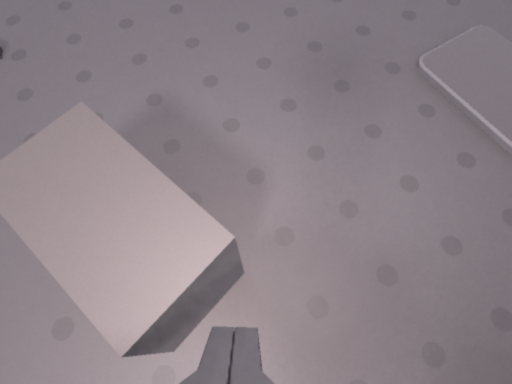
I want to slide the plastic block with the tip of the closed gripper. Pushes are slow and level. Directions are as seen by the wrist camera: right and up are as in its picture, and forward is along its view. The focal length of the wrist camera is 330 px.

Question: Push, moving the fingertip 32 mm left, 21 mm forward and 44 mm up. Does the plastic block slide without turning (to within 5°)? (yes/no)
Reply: no
